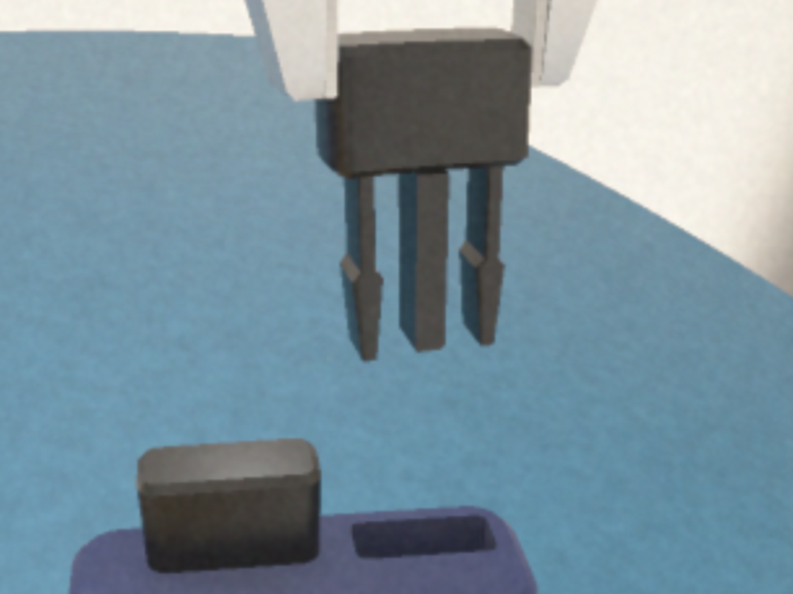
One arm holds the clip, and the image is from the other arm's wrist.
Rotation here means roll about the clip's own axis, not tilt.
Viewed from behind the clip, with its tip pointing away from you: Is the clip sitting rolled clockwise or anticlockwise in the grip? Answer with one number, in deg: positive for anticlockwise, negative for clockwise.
-11
